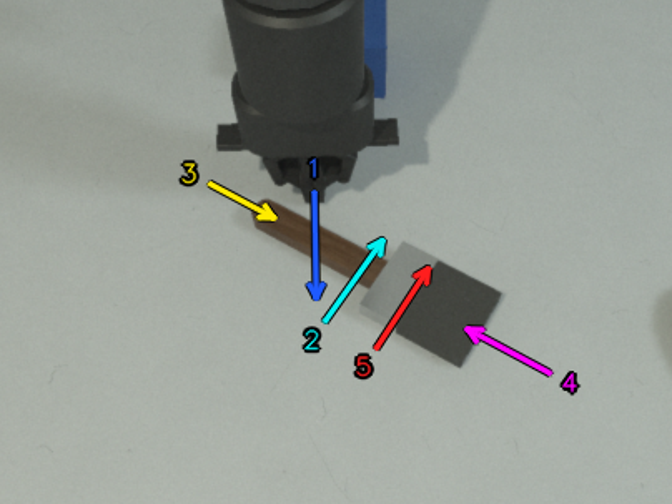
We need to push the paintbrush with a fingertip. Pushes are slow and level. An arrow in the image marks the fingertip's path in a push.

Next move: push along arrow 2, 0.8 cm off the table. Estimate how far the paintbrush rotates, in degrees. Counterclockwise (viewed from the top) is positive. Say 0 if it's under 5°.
-30
